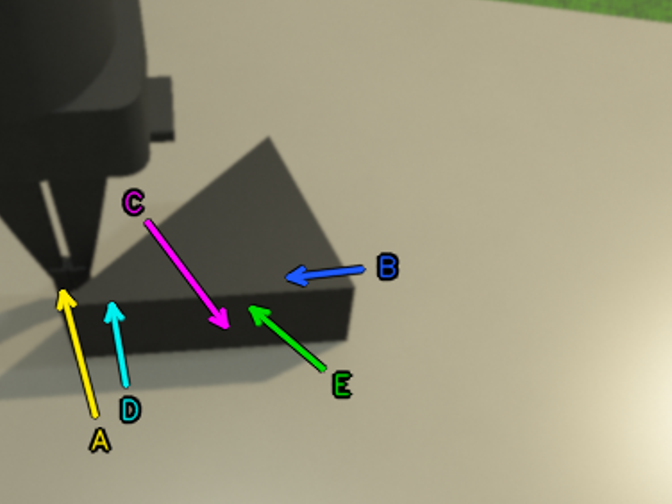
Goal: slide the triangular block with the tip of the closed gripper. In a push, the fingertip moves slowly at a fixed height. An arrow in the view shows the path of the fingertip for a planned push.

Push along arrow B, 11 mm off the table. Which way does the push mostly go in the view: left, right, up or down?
left

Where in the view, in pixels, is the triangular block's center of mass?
(230, 269)

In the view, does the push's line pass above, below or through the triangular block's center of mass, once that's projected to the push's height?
Through it

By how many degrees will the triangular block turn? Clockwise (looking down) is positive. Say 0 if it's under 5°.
0
